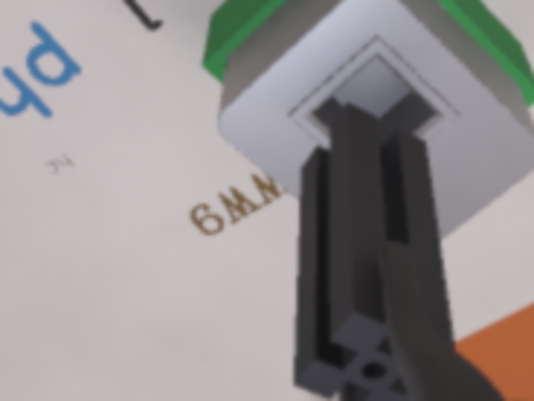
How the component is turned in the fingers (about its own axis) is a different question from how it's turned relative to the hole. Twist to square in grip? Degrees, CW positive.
-14.6°
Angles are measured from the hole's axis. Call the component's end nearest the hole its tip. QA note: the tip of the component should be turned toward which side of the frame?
Left
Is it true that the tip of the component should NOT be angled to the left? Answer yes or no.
no
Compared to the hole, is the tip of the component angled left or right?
Right.
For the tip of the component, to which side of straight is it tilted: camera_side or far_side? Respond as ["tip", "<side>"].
["tip", "camera_side"]
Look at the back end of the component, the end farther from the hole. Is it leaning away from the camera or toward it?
Away
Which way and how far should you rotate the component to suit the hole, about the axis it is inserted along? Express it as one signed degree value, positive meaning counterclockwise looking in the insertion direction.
-15.6°
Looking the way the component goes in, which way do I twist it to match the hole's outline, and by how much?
Clockwise, 15.6°
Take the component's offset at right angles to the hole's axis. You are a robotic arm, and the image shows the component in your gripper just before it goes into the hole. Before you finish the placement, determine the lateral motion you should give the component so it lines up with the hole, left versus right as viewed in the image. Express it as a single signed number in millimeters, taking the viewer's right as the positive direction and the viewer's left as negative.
+3.5 mm
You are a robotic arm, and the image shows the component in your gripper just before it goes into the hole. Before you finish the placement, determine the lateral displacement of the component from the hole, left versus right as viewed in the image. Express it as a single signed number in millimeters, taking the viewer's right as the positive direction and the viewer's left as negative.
-3.5 mm
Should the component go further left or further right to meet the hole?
right
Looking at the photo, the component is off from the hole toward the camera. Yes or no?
No
